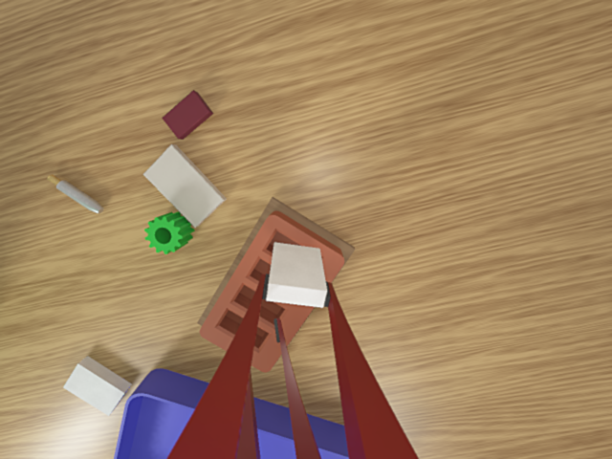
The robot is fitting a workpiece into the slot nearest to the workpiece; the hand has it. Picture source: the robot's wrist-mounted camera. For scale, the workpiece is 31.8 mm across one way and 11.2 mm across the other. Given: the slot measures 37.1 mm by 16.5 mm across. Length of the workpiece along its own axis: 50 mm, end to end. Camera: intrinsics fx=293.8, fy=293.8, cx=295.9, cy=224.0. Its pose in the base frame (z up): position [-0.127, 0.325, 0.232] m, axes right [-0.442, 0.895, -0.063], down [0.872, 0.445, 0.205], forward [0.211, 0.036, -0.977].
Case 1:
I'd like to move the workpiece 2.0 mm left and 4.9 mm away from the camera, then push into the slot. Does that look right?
Not yet. Tilt the workpiece's back end 6 degrees left and 10 degrees towards the camera, pivoting on its tip. Turn it 22 degrees clockwise, as seen from its back end. Then make that move, and slide it straight in.
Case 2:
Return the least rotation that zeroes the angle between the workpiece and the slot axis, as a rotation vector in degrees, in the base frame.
[8, -8, 0]
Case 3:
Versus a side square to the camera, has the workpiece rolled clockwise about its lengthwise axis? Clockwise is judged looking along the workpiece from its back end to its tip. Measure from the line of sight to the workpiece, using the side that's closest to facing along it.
Yes
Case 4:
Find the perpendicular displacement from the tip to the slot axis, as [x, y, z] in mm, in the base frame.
[5.3, -0.8, 0.0]
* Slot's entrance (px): (292, 253)
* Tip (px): (296, 252)
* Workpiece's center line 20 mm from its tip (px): (296, 267)
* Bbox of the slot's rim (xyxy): [265, 231, 320, 275]
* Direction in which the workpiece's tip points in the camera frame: [-0.01, -0.39, 0.92]
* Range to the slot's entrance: 21.7 cm
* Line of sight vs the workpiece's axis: 28 degrees
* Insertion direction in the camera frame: [0.06, -0.20, 0.98]
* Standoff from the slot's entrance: 9.9 mm
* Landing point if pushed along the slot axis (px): (296, 248)
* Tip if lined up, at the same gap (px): (291, 258)
